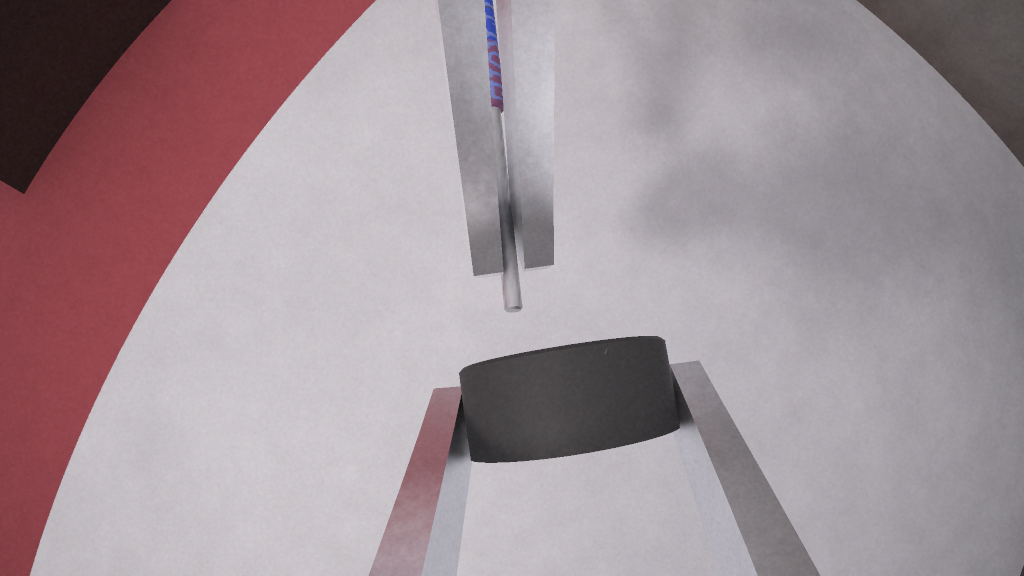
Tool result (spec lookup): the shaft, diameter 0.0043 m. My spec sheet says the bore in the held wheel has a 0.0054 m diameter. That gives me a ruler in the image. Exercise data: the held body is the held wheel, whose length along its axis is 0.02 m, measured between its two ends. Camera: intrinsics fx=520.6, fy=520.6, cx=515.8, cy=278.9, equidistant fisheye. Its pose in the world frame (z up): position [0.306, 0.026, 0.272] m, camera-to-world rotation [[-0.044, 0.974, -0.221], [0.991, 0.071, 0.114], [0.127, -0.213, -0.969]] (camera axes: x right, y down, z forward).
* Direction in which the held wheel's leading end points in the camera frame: [-0.14, -0.96, 0.24]

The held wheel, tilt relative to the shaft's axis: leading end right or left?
Left

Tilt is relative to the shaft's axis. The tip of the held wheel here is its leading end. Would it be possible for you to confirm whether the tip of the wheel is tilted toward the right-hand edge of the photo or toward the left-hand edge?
It is tilted toward the left-hand edge.

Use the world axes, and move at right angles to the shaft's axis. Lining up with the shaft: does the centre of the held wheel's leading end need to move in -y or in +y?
-y
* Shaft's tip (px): (513, 310)
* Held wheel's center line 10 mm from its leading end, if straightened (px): (567, 400)
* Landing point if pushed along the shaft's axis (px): (555, 305)
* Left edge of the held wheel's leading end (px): (459, 371)
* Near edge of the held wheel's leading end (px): (566, 344)

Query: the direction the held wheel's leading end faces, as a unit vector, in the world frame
[-0.98, -0.18, -0.05]

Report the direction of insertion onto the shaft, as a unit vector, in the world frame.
[-0.99, -0.13, -0.11]
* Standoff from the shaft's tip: 12.0 mm
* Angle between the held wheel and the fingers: 54°
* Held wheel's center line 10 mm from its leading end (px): (568, 400)
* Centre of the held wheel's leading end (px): (561, 356)

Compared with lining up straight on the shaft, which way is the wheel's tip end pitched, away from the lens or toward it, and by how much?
Toward the lens, 4°

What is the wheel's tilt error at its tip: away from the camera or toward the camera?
The tip is off by 4° toward the camera.
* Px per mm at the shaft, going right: 4.3
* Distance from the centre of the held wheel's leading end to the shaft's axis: 9.7 mm
